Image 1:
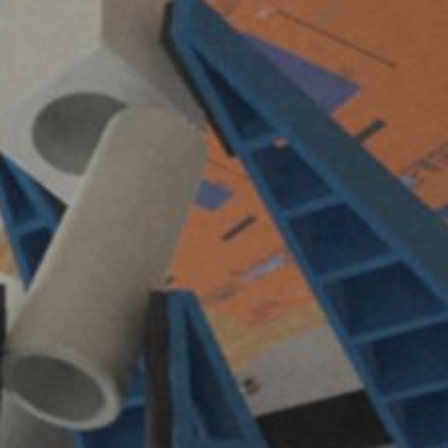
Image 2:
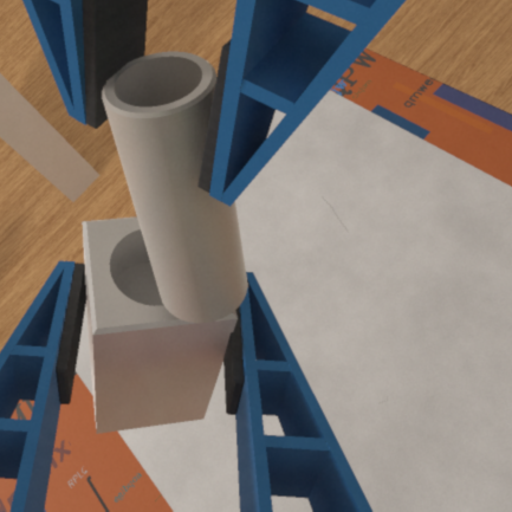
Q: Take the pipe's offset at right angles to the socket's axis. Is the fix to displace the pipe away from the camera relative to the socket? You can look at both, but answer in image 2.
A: Yes
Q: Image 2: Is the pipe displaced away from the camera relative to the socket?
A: No
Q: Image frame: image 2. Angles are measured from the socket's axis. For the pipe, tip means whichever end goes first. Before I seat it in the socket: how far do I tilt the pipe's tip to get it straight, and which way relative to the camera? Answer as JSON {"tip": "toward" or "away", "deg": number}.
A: {"tip": "away", "deg": 7}
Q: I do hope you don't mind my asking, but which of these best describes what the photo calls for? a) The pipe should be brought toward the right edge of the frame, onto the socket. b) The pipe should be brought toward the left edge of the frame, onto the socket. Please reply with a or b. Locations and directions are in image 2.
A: b
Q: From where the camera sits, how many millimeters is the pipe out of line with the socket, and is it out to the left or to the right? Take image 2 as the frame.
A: 10.3 mm, to the right
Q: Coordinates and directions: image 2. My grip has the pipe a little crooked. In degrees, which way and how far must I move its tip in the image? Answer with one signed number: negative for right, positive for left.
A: 15°
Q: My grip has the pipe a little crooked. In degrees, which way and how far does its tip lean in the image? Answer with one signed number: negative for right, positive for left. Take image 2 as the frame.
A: -15°
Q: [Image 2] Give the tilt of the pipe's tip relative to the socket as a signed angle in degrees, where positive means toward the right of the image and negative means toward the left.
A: +15°
